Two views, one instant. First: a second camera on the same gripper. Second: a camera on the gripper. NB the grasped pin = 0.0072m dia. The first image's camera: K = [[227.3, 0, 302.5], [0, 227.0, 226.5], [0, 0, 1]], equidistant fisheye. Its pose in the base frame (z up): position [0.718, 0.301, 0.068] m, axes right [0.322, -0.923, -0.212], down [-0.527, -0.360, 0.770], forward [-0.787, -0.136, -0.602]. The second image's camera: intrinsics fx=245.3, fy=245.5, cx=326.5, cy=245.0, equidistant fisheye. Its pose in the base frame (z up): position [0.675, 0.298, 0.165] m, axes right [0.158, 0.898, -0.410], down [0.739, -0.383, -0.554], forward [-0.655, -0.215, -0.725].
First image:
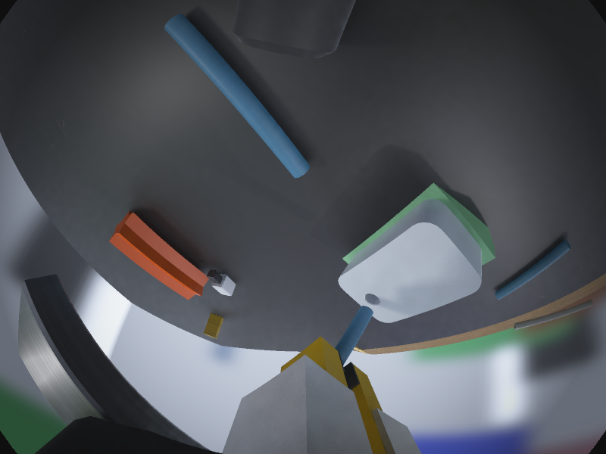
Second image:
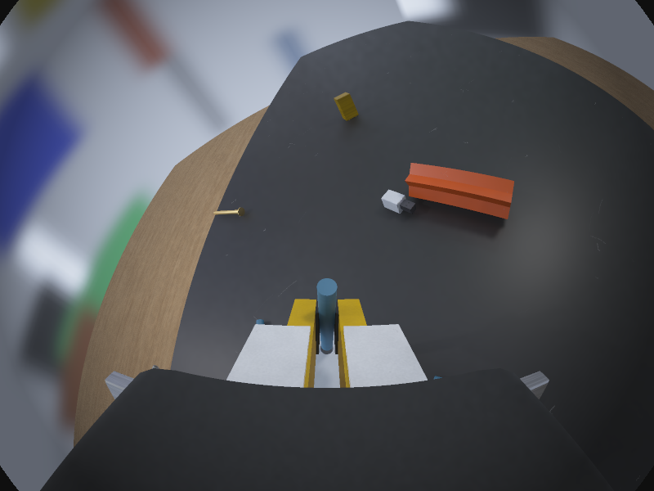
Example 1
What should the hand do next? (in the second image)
It's lined up and straight, so slide it straight in.
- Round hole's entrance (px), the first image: (372, 299)
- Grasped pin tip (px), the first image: (366, 310)
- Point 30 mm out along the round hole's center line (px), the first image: (343, 349)
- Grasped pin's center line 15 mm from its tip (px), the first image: (352, 335)
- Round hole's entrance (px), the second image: (326, 347)
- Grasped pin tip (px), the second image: (326, 345)
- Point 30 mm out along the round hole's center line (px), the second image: (326, 332)
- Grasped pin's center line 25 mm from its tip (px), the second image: (326, 330)
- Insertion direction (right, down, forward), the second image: [0.00, 0.64, 0.77]
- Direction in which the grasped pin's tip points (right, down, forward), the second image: [0.00, 0.65, 0.76]
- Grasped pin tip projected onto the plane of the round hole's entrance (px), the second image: (326, 348)
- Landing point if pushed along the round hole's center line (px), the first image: (372, 299)

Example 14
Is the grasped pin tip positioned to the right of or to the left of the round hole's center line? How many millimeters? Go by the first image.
0.1 mm right
